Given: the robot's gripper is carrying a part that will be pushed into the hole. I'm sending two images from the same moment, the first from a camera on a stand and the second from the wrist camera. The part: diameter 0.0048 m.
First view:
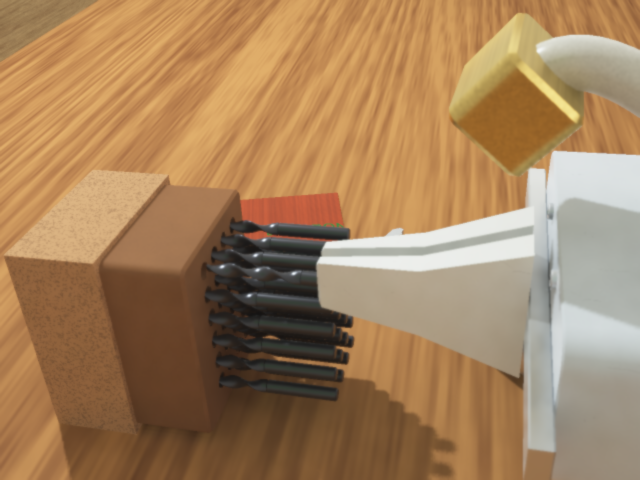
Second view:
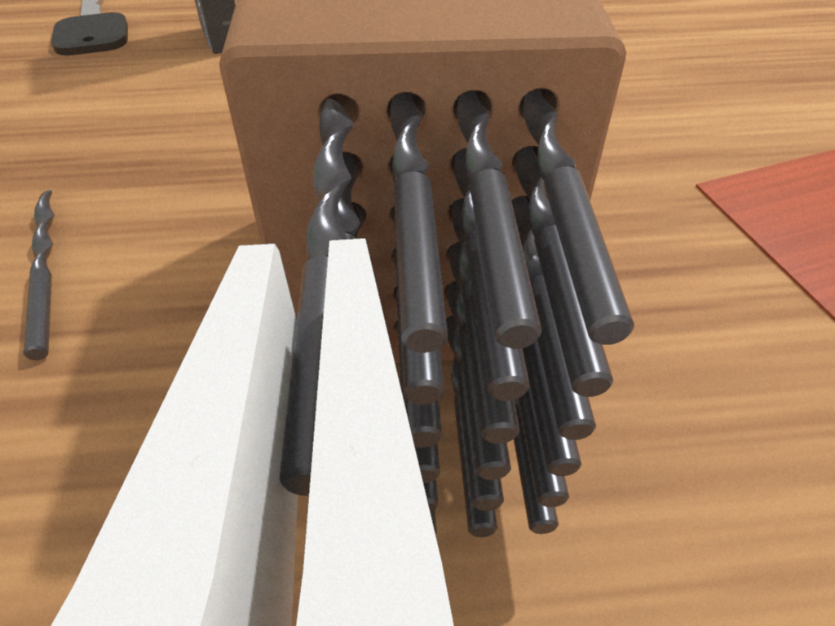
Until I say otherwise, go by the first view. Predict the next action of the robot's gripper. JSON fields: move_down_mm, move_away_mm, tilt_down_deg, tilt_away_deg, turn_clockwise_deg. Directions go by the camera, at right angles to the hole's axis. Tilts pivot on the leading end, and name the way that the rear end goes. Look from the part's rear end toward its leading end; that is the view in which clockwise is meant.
{"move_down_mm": 1.0, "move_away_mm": 0.9, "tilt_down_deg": -1, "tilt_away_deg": 1, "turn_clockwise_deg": 0}
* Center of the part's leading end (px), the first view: x=208, y=268
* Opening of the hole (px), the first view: x=204, y=270
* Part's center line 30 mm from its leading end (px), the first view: x=296, y=277
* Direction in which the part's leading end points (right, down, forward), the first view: [-0.97, -0.09, 0.23]
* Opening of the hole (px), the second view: x=339, y=112
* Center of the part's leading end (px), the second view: x=337, y=111
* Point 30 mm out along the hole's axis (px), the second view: x=333, y=256
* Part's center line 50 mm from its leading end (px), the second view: x=313, y=411
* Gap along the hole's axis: 2 mm
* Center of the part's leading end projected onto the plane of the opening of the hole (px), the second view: x=337, y=104
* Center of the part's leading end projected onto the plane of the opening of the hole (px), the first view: x=203, y=267
